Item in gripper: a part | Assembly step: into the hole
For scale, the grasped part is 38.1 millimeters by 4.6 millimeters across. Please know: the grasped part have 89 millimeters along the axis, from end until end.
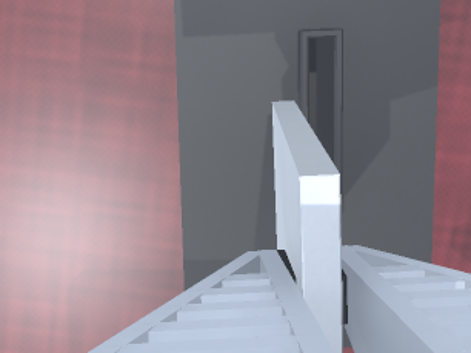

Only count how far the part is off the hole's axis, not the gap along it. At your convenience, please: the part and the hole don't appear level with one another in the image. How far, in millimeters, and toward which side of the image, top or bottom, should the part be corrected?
Toward the top, 12.1 mm

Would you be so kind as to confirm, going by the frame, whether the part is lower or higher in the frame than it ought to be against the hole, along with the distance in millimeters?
Lower, 12.1 mm

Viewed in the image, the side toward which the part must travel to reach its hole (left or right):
Right

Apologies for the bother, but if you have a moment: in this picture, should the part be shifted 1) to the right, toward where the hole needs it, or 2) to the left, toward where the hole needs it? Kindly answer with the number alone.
1

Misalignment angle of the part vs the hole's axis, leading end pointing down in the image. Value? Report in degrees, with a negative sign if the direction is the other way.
0

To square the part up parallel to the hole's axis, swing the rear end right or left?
right

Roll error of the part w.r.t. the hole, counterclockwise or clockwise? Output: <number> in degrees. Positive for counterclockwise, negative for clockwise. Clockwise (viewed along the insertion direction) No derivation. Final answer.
1

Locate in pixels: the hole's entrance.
(321, 129)

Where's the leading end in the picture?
(285, 191)

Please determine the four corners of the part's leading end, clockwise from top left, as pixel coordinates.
(271, 101), (294, 100), (299, 276), (278, 277)

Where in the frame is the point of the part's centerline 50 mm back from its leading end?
(301, 251)

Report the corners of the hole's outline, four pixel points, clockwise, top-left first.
(309, 38), (334, 37), (333, 216), (309, 216)

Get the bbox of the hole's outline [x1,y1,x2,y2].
[309, 37, 334, 216]

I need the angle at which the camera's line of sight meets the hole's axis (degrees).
10 degrees

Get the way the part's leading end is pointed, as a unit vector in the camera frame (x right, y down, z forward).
[0.06, -0.25, 0.97]

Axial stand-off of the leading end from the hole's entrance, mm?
Can't tell exactly when looking along the axis: probably 0 to 15 mm. A side view would help.

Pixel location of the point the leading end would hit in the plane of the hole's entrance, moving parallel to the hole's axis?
(282, 183)

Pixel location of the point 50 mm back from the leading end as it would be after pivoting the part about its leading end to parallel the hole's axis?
(310, 251)

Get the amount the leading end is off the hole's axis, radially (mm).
14.6 mm
